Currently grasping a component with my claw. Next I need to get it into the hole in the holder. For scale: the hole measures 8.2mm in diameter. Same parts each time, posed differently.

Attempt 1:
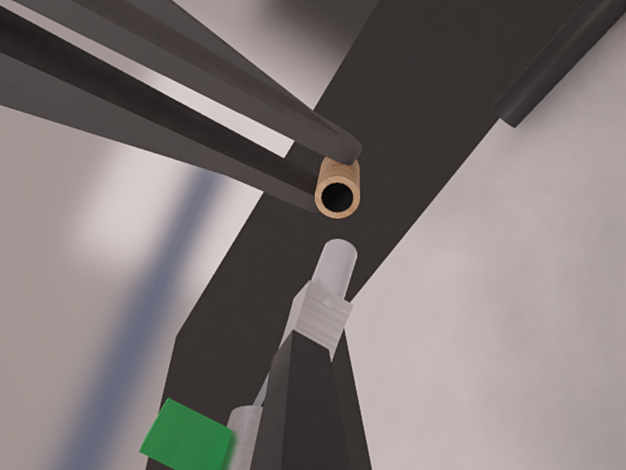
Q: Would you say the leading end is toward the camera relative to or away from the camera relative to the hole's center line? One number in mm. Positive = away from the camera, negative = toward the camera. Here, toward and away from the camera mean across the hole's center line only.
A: 2
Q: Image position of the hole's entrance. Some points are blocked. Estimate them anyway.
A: (337, 197)
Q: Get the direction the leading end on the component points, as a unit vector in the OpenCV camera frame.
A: [0.28, -0.67, 0.69]

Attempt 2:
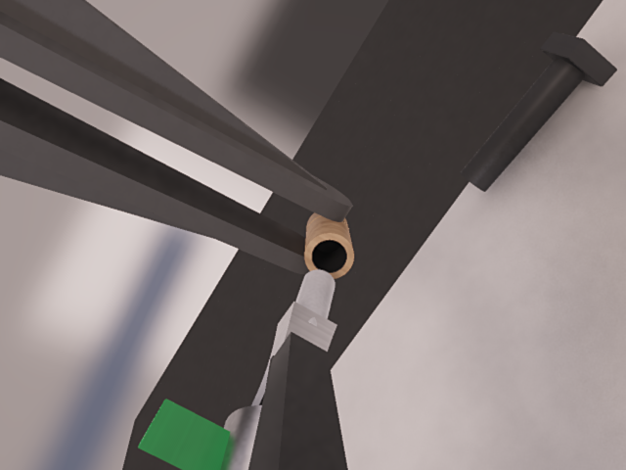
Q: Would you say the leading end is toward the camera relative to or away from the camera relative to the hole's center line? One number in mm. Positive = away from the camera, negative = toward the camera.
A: 3
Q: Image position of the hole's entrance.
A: (329, 256)
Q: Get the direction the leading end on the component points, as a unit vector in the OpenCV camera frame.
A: [0.19, -0.51, 0.84]

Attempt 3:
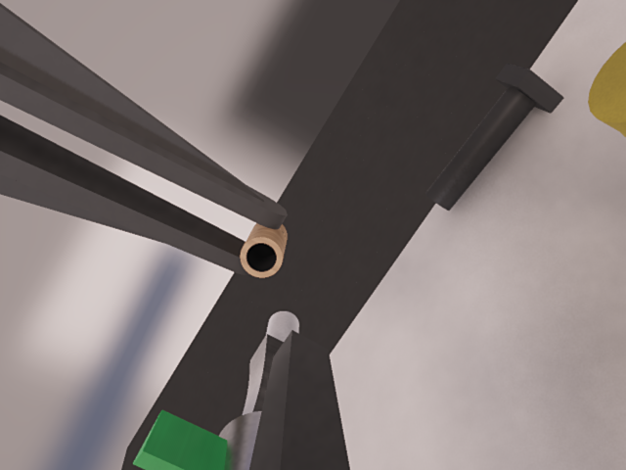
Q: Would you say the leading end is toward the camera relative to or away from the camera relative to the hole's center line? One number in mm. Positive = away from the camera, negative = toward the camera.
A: 7
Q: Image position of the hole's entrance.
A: (261, 257)
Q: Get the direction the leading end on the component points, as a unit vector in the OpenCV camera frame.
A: [0.01, -0.31, 0.95]

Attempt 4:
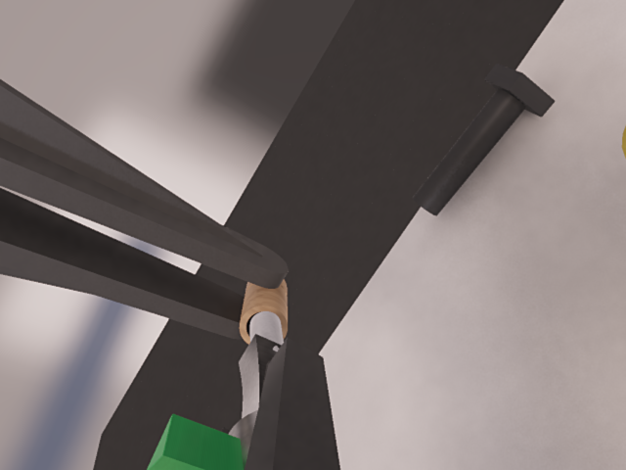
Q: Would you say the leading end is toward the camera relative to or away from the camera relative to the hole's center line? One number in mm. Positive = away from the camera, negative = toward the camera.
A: -2
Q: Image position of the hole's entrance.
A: (263, 327)
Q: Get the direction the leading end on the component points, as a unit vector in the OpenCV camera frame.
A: [-0.13, -0.29, 0.95]

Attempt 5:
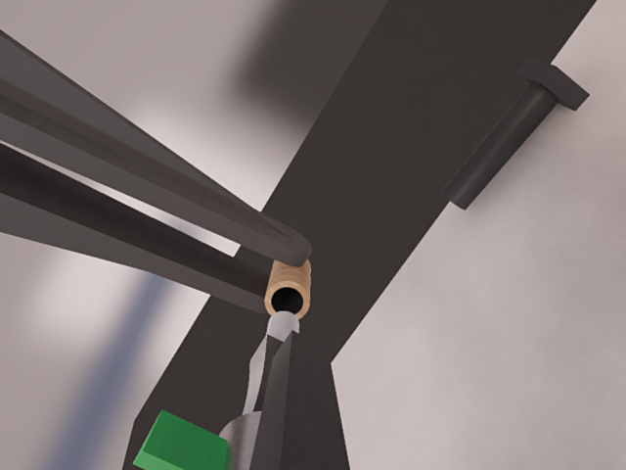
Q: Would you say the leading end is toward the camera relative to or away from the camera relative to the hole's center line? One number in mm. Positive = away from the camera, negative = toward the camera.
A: 0
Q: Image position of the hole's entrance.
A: (287, 301)
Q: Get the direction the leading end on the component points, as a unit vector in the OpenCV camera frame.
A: [0.01, -0.31, 0.95]
